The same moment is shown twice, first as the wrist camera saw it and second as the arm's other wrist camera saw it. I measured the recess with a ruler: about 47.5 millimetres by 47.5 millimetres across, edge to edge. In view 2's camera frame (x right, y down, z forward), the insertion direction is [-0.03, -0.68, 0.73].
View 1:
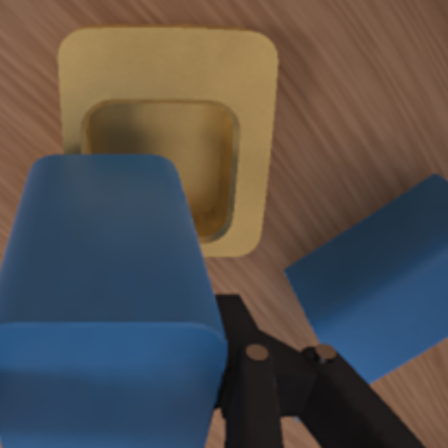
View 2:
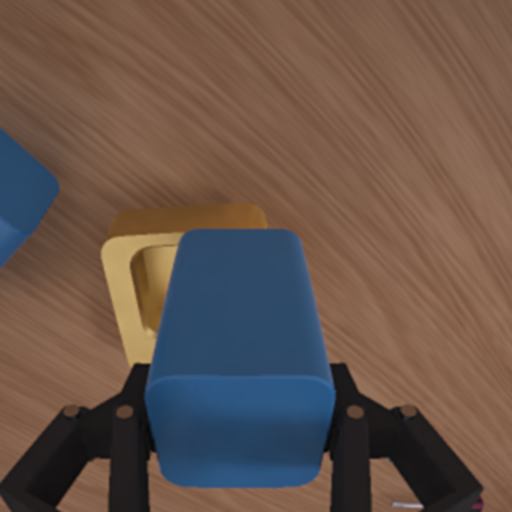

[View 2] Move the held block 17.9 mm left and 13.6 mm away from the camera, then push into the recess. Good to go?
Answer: Not yet. Swing the held block's back end 4° away from the camera, pivoting on its tip. Then make that move, and slide it straight in.
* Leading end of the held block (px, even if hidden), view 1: (103, 220)
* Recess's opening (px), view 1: (160, 175)
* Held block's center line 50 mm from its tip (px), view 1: (103, 320)
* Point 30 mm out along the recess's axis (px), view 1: (168, 212)
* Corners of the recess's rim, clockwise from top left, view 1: (84, 105), (236, 106), (226, 239), (90, 240)
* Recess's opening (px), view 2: (195, 295)
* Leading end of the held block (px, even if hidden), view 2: (240, 281)
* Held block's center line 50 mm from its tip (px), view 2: (240, 368)
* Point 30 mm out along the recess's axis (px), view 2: (192, 344)
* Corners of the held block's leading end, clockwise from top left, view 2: (178, 229), (301, 229), (293, 327), (186, 327)
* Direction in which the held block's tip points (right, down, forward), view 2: [0.00, -0.62, 0.78]
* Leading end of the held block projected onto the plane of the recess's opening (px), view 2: (239, 269)
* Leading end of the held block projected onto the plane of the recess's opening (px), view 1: (104, 209)
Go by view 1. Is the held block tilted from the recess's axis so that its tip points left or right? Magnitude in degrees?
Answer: Left, 1°
